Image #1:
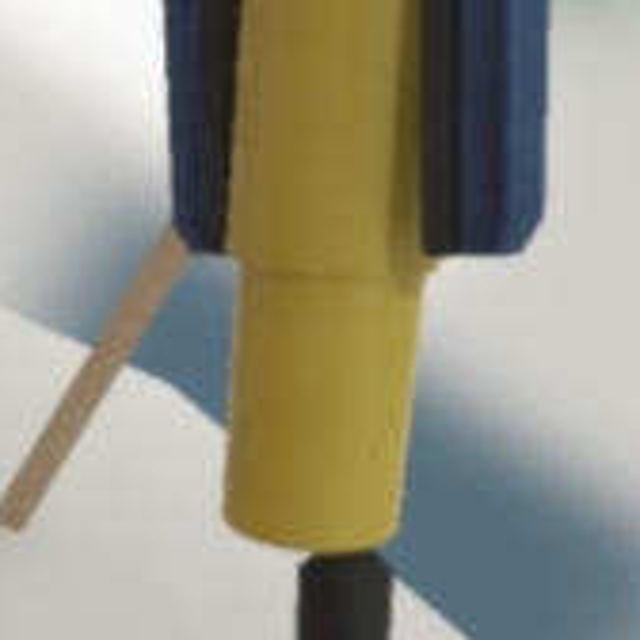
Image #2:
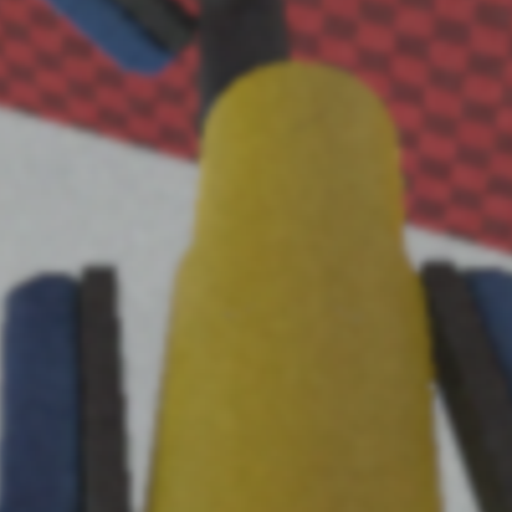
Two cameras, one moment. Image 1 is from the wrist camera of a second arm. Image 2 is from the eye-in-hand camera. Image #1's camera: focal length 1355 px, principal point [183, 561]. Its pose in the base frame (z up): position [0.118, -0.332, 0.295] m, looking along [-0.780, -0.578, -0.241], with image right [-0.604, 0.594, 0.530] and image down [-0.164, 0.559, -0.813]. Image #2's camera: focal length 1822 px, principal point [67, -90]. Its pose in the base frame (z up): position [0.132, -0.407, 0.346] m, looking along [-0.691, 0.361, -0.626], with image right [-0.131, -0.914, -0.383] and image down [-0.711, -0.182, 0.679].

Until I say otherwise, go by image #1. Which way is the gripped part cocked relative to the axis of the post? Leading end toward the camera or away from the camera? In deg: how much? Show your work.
If it were straight, the gripped part would be seen about 73° from end-on
It's seen about 71° from end-on
Its rear end leans 73 - 71 = 2° toward the camera, so its leading end points away from the camera
Final answer: Away, 2°
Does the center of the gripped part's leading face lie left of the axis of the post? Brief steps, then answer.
Leading end at [308, 523], post at [346, 553]
Gap along the axis ≈ 1.5 mm
Pushed straight on, it lands at [307, 544]
Its miss has a component of 39.2 px left
Scale that way ≈ 14.66 px/mm
Offset = 39.2 / 14.66 = 2.7 mm
Final answer: Yes
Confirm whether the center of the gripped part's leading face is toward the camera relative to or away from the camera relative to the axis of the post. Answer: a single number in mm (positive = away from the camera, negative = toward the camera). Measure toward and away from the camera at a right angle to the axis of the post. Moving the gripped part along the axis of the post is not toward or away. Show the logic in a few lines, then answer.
Image #1: leading end at [308, 523], post at [346, 553]
Image #2: leading end at [299, 147], post at [249, 141]
Let g be the gap along the axis, d the offset away from image #1's camera, and s the offset to the right in image #1
s ≈ -2.7 mm
In image #1 it looks 2.0 mm out along the axis: 0.95 g + 0.32 d = 2.0
In image #2 it looks 3.1 mm across the axis (right is positive): 0.6 d - 0.8 s = 3.1
Solving: g = 1.6 mm, d = 1.6 mm
Final answer: 1.6
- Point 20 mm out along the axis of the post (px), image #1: [359, 251]
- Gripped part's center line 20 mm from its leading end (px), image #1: [335, 225]
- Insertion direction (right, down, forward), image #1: [0.00, 0.95, 0.32]
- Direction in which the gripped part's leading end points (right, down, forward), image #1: [-0.05, 0.93, 0.36]
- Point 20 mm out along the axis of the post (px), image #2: [258, 316]
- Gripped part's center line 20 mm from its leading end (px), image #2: [296, 330]
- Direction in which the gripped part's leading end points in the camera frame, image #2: [0.13, -0.36, 0.92]
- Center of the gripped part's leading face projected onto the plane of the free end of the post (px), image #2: [298, 135]
